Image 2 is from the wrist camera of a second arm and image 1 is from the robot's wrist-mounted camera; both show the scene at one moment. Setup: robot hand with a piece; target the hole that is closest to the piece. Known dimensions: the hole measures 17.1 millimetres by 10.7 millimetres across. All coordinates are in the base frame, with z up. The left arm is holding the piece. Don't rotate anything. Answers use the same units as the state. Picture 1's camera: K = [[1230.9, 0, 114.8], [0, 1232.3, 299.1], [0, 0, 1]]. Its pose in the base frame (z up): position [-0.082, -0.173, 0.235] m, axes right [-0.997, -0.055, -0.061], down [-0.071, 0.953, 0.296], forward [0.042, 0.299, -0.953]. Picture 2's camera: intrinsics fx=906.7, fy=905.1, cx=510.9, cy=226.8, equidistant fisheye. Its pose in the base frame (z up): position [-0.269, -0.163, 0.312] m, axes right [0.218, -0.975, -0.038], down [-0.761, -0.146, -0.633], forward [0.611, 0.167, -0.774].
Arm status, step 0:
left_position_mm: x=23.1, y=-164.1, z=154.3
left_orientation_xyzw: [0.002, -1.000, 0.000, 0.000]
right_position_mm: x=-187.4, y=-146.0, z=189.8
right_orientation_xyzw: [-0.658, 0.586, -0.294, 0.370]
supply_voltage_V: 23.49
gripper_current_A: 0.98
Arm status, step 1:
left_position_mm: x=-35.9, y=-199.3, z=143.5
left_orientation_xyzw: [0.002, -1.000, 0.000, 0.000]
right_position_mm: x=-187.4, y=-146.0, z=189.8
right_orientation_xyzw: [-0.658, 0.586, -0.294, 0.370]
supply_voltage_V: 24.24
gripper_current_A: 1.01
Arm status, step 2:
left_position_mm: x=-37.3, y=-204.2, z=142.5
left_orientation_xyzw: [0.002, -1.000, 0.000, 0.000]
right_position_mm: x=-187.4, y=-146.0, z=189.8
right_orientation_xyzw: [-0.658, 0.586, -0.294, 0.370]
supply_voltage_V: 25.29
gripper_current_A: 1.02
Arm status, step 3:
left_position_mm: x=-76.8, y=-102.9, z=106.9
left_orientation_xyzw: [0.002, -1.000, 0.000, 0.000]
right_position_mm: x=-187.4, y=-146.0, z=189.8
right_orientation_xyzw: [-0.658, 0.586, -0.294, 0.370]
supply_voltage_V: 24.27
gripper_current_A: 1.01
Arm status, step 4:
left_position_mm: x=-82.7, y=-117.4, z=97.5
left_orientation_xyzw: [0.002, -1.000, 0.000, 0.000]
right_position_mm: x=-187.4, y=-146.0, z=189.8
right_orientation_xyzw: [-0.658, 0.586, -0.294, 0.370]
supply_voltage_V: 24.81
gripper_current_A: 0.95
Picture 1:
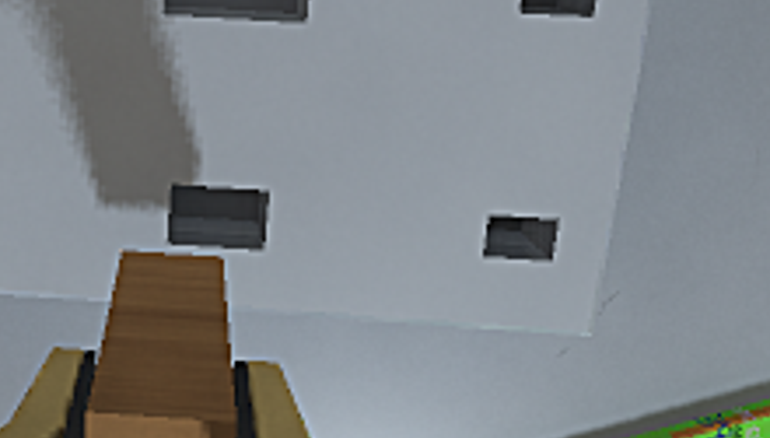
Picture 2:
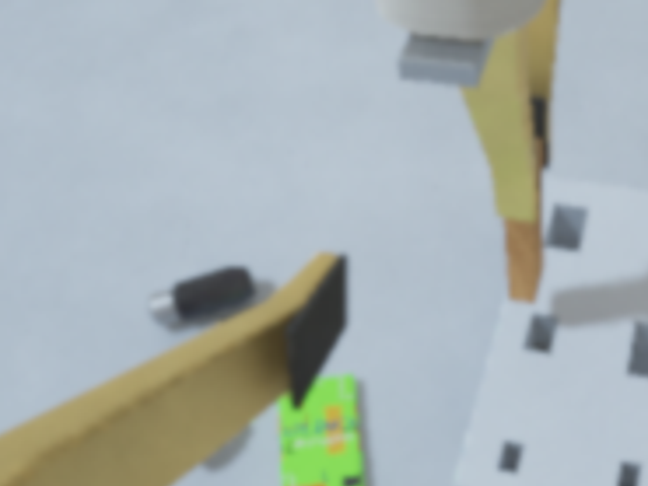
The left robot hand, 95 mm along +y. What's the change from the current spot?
x=0.0, y=95.0, z=0.0
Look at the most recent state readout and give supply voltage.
24.81 V
